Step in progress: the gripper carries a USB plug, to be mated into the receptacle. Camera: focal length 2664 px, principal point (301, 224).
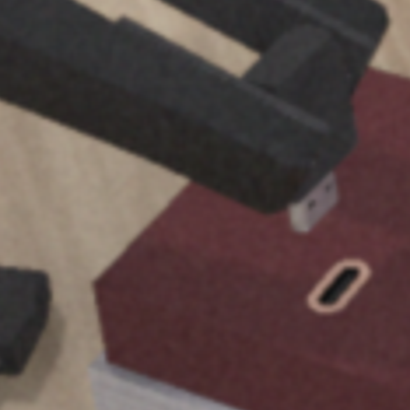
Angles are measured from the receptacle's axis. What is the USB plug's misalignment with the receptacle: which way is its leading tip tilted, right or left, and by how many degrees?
Right, 3 degrees

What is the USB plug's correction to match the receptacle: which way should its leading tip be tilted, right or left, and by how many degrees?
Left, 3 degrees

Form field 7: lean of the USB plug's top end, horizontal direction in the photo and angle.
Left, 3°

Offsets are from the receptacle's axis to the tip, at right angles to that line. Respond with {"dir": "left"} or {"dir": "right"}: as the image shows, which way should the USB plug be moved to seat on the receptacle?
{"dir": "right"}

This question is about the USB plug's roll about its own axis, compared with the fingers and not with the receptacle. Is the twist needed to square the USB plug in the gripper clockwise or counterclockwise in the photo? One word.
counterclockwise

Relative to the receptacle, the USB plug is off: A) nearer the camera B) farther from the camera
A
